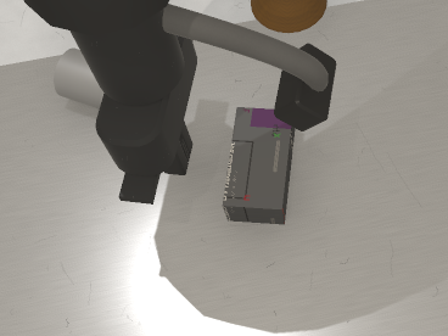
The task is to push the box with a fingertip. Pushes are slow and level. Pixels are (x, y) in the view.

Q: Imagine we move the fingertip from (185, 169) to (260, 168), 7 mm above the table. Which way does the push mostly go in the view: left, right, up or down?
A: right

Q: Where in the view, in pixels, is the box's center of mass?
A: (260, 165)

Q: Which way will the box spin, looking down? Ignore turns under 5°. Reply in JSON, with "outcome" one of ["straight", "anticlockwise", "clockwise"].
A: {"outcome": "straight"}
